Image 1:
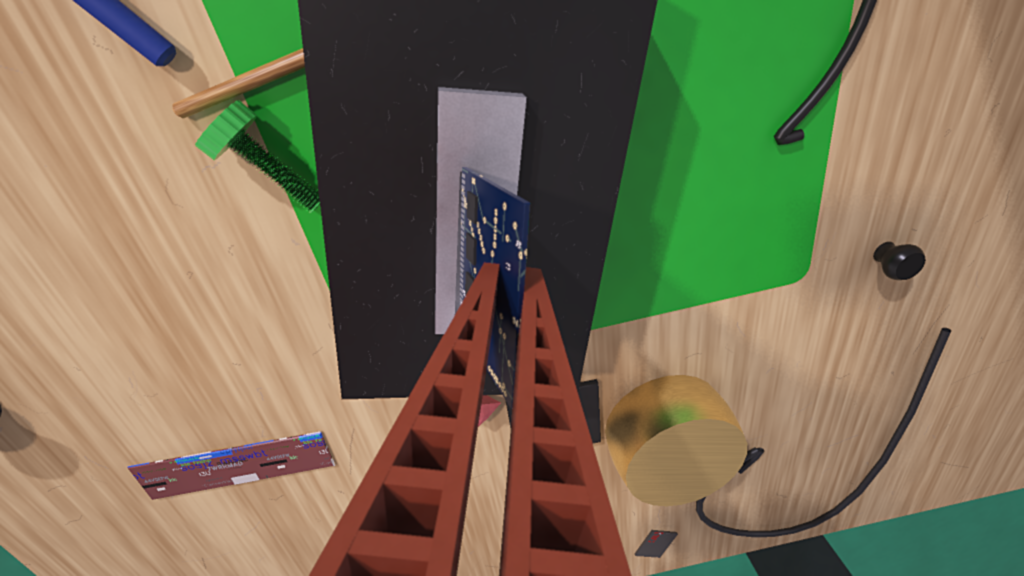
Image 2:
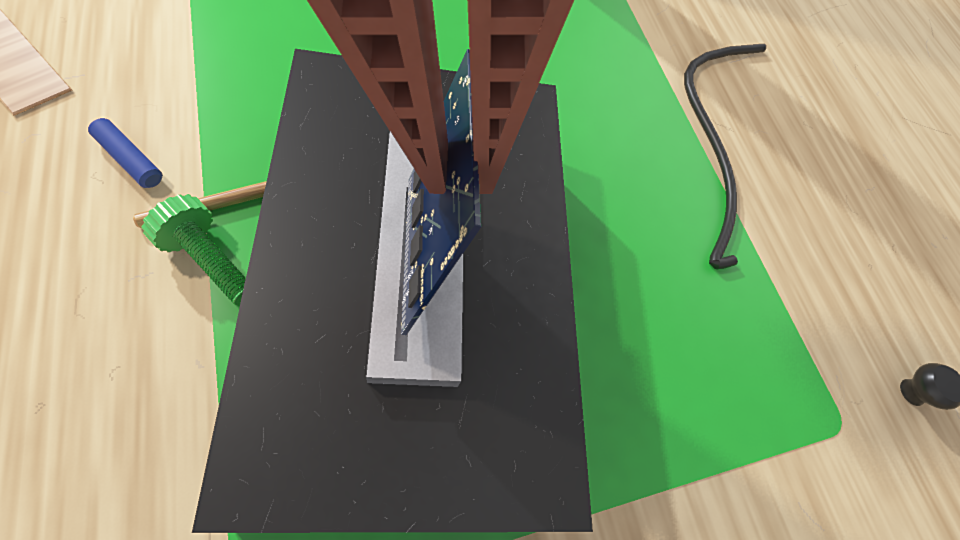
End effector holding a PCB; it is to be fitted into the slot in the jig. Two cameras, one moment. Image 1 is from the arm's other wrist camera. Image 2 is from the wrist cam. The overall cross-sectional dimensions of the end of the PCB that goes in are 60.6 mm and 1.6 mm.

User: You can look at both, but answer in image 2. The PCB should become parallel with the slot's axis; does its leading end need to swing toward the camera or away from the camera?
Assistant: Away

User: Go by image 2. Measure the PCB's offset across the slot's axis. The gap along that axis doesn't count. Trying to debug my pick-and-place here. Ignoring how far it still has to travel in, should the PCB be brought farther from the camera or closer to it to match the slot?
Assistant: Closer

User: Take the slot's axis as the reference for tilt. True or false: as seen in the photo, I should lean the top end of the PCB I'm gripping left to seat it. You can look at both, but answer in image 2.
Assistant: True

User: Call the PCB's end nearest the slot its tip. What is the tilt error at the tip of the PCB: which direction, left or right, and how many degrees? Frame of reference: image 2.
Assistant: Left, 13°

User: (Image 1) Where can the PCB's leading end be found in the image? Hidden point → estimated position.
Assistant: (462, 251)

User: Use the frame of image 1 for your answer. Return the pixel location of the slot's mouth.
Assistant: (462, 253)

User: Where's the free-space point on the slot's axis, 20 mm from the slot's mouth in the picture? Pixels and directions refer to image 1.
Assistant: (465, 279)

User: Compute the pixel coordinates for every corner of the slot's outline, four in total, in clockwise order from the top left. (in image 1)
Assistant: (459, 171), (471, 172), (464, 323), (454, 323)

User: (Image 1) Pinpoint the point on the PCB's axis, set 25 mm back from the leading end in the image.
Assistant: (484, 275)

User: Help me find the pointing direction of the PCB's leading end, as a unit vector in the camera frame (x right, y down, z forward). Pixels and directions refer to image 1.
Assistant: [-0.38, -0.37, 0.85]

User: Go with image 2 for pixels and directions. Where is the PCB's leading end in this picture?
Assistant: (407, 250)

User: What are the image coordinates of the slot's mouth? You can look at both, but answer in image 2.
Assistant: (406, 267)

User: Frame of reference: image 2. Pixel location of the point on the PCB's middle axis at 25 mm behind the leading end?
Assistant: (432, 202)

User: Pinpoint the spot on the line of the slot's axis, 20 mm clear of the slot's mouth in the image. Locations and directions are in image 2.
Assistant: (410, 238)

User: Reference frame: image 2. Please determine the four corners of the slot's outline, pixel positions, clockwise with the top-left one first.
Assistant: (406, 187), (417, 188), (406, 361), (393, 360)

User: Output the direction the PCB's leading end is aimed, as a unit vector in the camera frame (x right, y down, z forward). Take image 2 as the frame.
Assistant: [-0.39, 0.51, 0.77]

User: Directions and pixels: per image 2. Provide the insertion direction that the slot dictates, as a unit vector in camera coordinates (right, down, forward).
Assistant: [-0.18, 0.42, 0.89]

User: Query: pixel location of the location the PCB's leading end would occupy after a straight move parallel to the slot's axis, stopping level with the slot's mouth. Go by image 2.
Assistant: (406, 257)

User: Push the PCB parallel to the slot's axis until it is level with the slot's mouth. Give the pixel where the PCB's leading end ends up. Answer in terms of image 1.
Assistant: (461, 245)

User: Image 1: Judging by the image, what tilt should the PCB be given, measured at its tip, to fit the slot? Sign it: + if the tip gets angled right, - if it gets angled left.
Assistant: 14°

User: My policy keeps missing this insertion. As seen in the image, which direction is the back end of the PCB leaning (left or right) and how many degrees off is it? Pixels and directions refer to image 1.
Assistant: Right, 14 degrees

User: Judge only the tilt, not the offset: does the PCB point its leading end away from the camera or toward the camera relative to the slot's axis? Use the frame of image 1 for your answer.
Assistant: Away

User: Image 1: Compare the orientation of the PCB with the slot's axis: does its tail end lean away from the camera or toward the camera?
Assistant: Toward
